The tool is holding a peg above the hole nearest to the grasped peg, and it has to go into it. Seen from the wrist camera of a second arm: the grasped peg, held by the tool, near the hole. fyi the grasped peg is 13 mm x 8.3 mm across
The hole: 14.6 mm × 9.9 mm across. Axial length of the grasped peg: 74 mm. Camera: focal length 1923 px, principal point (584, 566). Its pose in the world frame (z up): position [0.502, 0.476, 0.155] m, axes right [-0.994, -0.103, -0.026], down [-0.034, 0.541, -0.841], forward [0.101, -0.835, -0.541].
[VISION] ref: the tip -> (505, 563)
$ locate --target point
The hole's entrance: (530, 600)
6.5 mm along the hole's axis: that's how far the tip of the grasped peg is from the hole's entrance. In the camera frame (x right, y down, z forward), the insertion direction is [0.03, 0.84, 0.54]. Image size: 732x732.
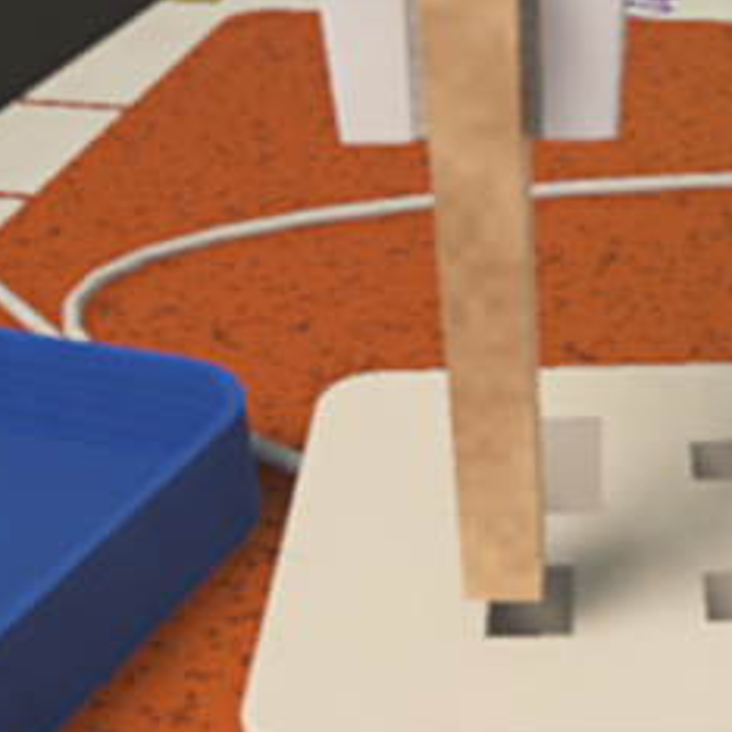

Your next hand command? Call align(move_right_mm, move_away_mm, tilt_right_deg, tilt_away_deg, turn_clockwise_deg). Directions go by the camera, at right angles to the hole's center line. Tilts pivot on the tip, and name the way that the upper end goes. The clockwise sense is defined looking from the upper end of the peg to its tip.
align(2.5, 2.1, 0, 5, -2)
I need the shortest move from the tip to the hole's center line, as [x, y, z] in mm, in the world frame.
[-2.2, -2.5, 0.0]
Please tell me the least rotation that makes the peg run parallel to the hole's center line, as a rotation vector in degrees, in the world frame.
[5, 1, 0]
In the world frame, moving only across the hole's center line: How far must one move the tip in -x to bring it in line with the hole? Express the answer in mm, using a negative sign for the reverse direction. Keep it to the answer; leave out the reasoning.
+2.2
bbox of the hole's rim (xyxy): [483, 564, 574, 638]
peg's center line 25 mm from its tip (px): (494, 370)
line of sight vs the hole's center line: 56°
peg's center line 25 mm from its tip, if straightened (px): (493, 359)
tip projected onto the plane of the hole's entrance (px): (508, 612)
